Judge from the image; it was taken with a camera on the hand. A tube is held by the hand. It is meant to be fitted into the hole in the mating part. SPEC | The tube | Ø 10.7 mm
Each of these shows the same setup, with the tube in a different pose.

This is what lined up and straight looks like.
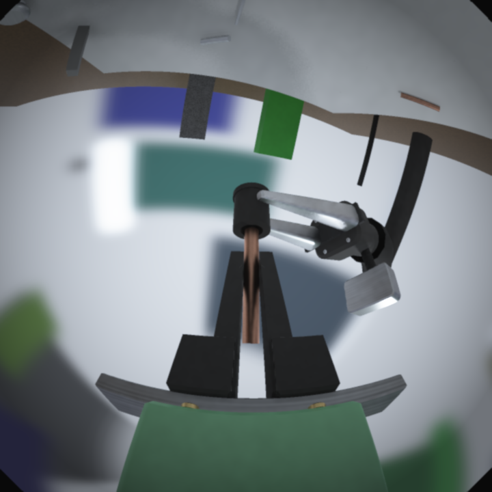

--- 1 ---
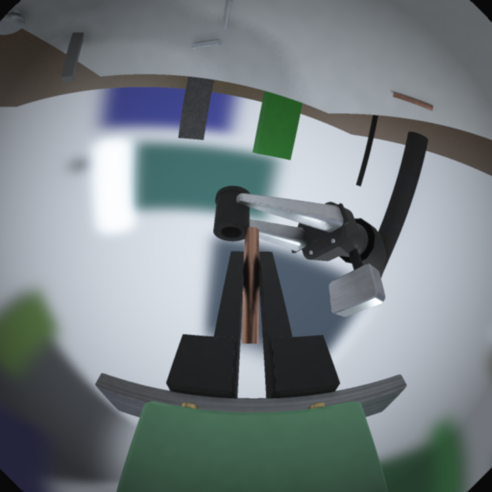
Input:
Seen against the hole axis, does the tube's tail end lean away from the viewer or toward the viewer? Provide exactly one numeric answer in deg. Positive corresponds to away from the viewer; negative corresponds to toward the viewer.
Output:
2
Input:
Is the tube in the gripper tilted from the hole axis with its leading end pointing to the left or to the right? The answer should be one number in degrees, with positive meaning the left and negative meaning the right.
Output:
0
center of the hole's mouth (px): (231, 232)

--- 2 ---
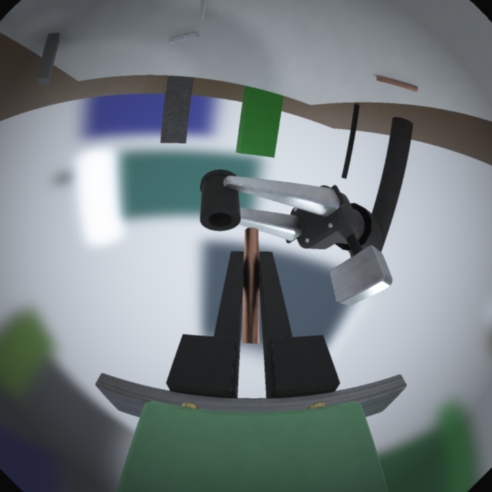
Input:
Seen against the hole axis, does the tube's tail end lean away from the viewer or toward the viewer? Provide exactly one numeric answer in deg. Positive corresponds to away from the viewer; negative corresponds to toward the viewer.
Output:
0
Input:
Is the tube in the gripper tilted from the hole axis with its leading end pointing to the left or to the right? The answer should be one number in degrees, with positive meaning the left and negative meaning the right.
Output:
-5
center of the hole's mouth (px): (220, 220)

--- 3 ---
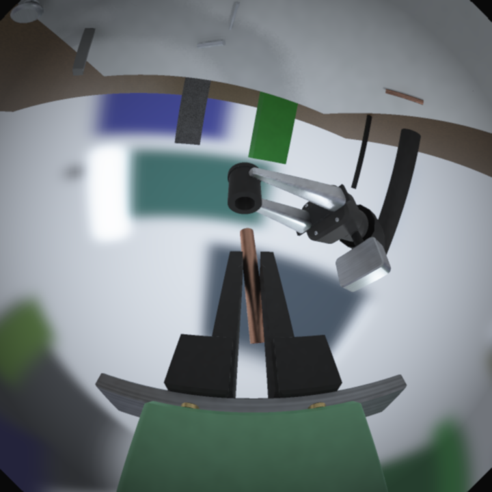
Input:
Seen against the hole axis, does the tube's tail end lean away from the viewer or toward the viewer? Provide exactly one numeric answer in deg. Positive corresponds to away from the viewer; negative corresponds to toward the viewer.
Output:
-1
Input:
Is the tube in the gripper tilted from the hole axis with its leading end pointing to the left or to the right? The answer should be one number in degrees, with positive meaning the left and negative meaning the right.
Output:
5
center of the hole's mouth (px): (244, 203)

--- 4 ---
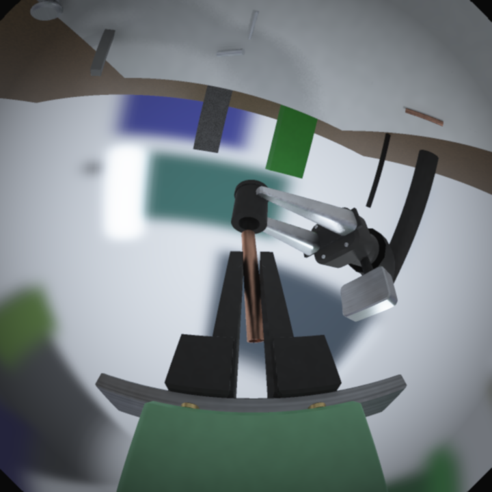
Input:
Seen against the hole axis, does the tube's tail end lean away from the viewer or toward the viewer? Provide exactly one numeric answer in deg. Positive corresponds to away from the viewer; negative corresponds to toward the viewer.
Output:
-7
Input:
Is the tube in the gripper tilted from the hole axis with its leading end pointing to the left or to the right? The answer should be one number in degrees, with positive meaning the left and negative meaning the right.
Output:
8
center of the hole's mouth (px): (249, 223)

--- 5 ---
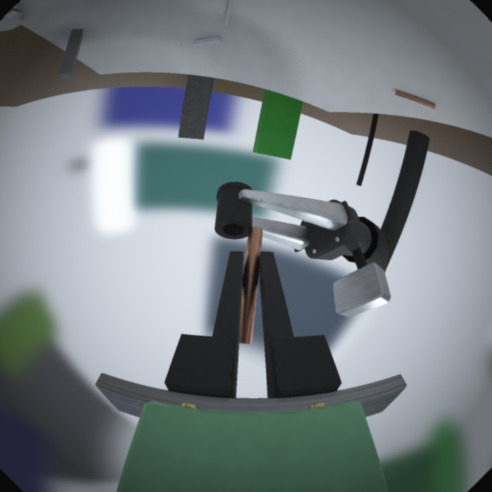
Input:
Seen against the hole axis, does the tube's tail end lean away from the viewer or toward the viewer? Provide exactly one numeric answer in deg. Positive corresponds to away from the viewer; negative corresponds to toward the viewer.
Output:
4
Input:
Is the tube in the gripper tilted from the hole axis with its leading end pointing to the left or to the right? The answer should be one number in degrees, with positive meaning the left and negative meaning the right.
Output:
-5
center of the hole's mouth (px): (233, 230)

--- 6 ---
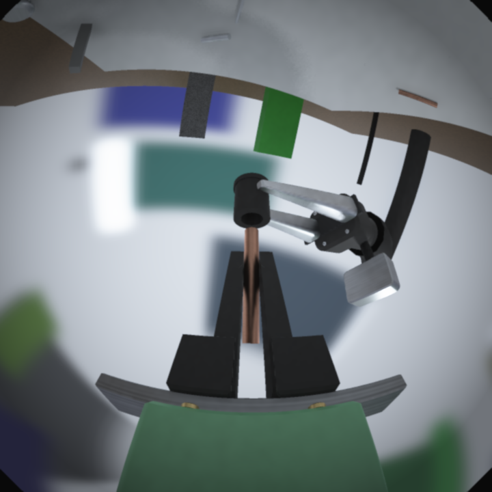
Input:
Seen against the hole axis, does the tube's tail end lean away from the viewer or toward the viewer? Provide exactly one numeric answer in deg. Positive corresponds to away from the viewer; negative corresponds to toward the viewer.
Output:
0
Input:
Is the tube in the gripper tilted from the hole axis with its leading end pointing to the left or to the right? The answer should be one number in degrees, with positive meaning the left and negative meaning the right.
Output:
0
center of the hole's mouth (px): (251, 219)

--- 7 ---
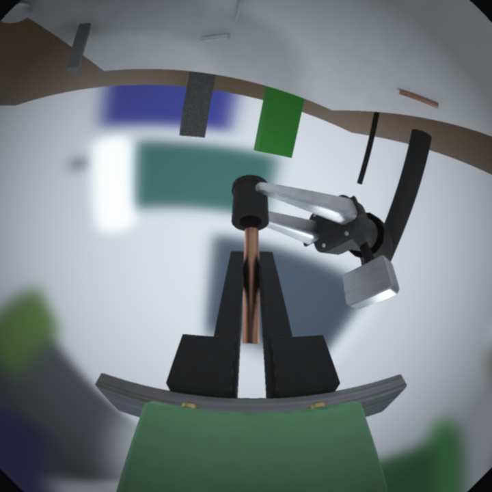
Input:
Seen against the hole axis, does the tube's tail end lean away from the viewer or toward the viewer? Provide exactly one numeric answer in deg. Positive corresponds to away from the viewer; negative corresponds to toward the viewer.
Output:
0
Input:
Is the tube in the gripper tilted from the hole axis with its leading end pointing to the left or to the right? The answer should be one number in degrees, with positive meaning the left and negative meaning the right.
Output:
0
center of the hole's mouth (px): (250, 222)
